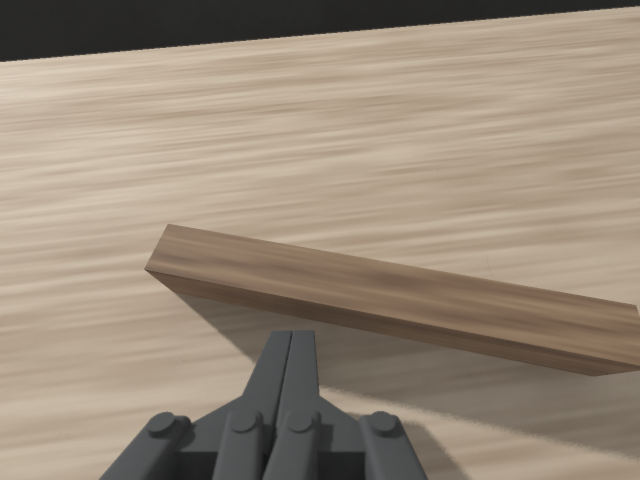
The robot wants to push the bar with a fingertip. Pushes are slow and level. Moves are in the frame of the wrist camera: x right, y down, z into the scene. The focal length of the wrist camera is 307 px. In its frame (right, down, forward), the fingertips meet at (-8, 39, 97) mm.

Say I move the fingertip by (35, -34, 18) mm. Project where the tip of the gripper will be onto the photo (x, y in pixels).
(391, 253)

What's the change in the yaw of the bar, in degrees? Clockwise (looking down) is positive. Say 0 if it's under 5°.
21
